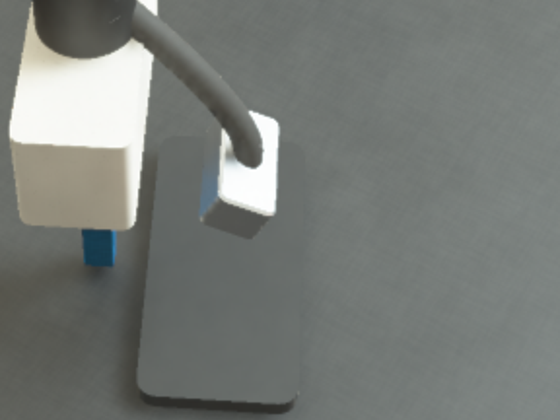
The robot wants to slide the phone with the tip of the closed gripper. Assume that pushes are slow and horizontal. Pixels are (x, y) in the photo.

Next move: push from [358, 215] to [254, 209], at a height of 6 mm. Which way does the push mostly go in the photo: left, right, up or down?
left

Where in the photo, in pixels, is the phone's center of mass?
[224, 266]

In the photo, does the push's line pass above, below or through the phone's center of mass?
Above it

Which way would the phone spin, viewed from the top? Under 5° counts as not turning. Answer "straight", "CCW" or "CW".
CCW
